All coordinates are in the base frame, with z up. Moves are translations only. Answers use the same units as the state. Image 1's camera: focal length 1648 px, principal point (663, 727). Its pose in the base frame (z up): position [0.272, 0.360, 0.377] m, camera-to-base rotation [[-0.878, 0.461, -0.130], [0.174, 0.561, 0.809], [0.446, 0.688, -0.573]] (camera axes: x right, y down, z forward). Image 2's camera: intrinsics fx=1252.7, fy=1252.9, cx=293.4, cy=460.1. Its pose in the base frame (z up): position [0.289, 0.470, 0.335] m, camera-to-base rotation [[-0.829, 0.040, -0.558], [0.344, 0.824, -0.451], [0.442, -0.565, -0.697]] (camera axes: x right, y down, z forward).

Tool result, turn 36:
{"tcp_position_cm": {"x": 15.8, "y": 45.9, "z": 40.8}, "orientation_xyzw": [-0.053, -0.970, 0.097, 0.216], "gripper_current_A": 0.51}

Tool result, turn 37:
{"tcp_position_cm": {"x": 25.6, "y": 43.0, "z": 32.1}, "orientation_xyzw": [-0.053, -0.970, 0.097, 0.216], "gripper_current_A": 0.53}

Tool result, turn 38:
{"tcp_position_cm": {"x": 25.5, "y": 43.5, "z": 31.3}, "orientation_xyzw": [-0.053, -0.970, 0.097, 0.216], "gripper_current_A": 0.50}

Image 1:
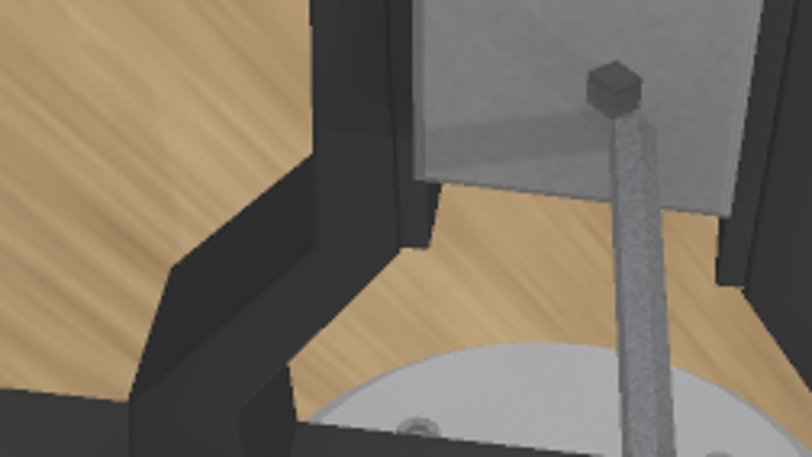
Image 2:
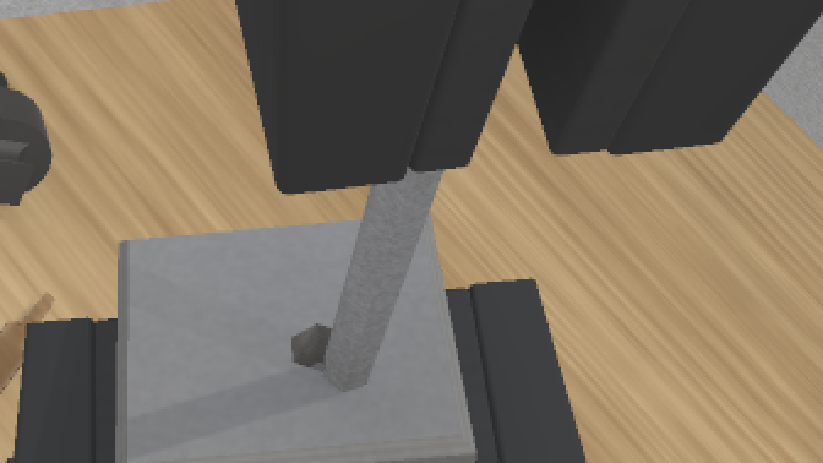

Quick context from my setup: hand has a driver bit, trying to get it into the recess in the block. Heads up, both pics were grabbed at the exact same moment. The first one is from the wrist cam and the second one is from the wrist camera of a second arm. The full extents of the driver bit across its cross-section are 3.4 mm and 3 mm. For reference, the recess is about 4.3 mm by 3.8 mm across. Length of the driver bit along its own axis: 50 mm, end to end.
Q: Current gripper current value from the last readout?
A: 0.50 A
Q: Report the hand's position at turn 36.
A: {"x": 15.8, "y": 45.9, "z": 40.8}
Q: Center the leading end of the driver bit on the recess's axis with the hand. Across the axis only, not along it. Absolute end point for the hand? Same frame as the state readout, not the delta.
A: {"x": 25.5, "y": 43.2, "z": 31.2}
